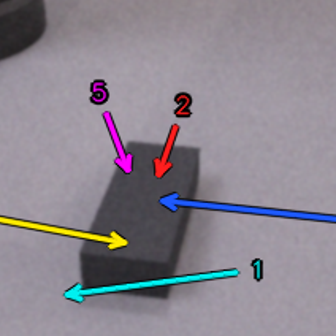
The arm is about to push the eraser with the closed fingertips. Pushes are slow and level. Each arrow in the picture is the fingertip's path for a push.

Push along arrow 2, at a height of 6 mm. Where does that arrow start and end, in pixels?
From [175, 126] to [158, 174]

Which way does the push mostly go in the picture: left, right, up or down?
down

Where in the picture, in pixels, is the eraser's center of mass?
[146, 212]

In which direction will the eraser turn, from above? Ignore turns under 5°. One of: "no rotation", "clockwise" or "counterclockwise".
no rotation
